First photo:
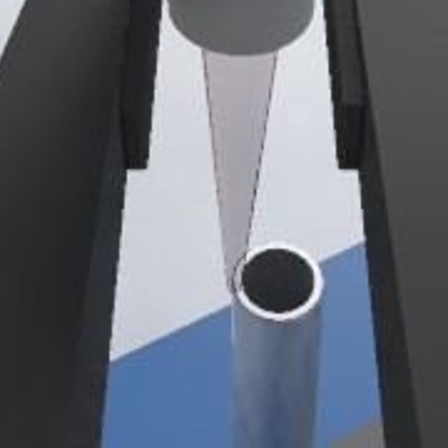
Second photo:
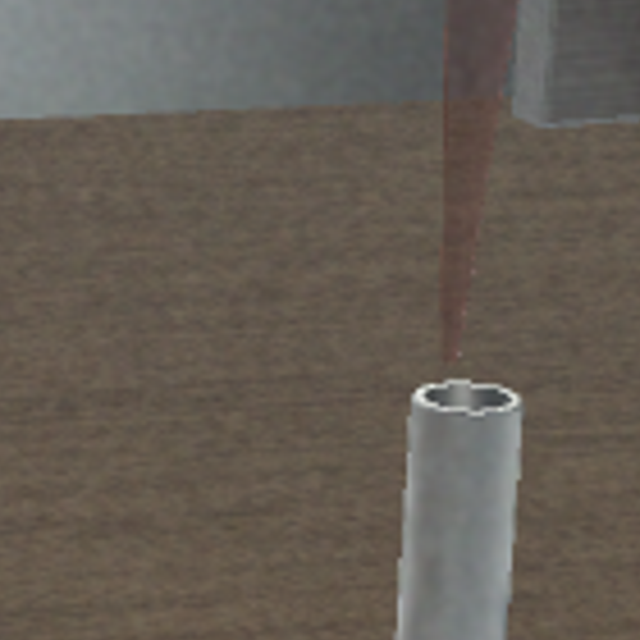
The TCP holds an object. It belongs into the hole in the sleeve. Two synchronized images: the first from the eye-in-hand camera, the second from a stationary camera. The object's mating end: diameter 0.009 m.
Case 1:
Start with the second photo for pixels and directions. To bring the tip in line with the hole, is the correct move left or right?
right
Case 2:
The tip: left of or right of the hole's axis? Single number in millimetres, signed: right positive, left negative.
-2.3
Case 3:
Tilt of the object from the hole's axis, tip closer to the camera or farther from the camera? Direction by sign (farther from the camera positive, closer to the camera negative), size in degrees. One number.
+0.1
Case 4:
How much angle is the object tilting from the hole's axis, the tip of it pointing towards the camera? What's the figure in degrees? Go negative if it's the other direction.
-0.1
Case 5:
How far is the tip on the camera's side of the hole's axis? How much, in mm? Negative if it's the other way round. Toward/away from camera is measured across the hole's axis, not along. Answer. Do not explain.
+7.9
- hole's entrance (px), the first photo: x=278, y=279
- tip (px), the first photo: x=234, y=288
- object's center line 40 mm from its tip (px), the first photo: x=239, y=67
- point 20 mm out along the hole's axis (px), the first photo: x=281, y=182
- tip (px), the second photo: x=449, y=361
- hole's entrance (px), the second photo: x=467, y=397
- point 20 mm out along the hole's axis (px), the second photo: x=479, y=226
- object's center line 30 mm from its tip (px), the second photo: x=472, y=97
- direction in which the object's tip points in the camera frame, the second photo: [-0.04, 0.92, 0.38]
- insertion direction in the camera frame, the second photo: [-0.02, 0.93, 0.38]
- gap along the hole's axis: 6.4 mm
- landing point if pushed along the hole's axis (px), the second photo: x=445, y=416
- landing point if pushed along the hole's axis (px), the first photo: x=234, y=317
